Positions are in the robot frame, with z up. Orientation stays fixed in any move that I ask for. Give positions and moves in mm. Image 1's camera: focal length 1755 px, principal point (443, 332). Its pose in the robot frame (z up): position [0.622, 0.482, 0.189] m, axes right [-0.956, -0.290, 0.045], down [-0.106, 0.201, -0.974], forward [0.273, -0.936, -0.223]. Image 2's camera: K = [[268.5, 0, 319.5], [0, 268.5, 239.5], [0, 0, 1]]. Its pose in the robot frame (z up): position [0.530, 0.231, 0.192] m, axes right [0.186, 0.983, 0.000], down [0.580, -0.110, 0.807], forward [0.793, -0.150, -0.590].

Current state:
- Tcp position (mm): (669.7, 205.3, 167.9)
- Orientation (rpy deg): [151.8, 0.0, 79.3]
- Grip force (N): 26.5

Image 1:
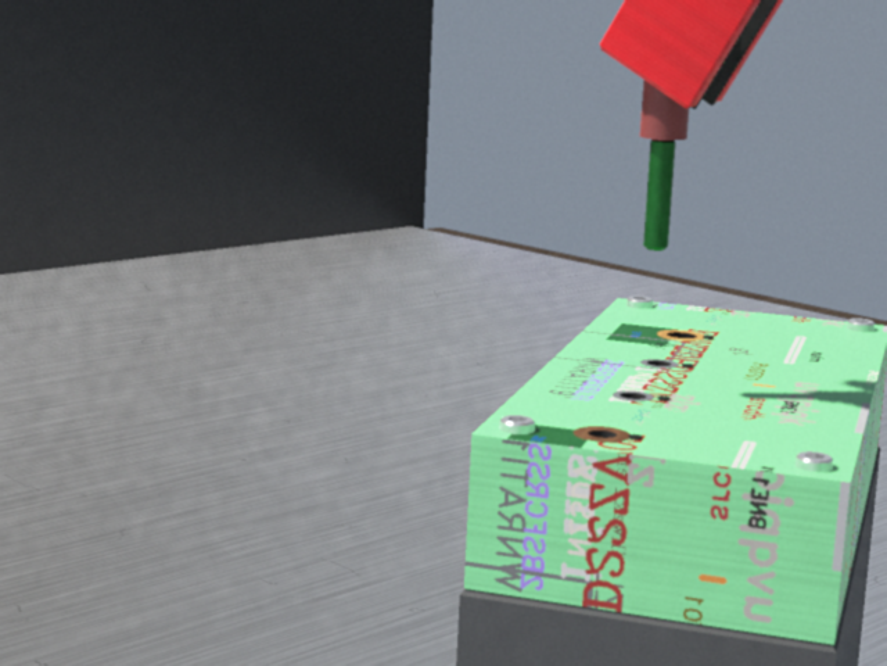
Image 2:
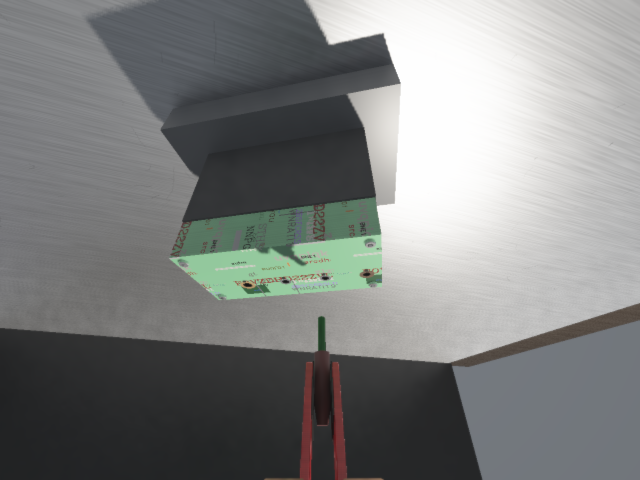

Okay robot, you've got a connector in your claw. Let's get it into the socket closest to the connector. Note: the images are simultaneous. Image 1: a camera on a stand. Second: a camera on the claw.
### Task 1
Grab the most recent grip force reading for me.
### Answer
26.5 N
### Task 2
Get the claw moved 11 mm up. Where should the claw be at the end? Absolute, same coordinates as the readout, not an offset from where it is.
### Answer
(669.7, 205.3, 178.9)
